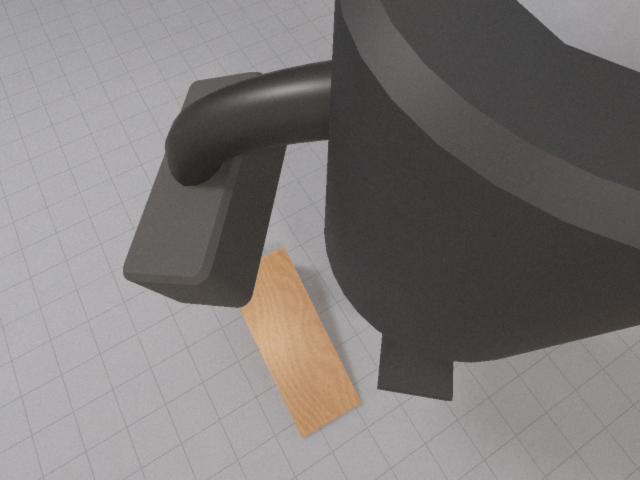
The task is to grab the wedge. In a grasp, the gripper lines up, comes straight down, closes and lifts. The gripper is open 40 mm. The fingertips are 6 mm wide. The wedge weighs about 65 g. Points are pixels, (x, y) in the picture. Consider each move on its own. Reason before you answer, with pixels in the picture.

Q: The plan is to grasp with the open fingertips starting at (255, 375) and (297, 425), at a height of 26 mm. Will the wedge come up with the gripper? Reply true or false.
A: Way in: clear.
Between the pads: nothing. They close 15 mm short of it.
Answer: false

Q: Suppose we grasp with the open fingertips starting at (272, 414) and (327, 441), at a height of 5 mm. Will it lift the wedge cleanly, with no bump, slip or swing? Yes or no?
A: Way in: clear.
The fingers overlap it by 2 mm from their tips.
They meet a corner or a slope.
That's too steep for friction to hold.
Answer: No
